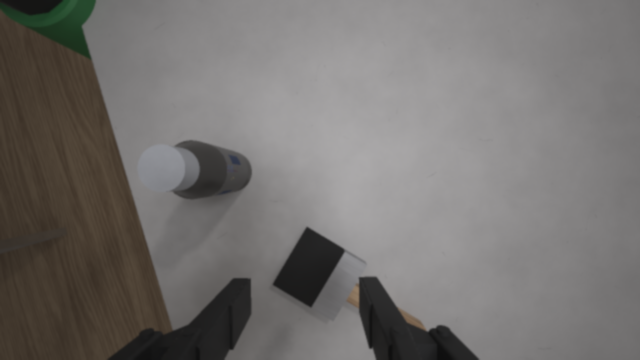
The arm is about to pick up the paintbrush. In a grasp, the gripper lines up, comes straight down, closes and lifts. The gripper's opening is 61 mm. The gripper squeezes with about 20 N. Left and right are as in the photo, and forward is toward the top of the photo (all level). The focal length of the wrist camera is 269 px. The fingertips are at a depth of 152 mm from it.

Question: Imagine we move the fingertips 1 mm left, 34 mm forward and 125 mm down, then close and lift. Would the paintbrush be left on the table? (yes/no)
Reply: yes
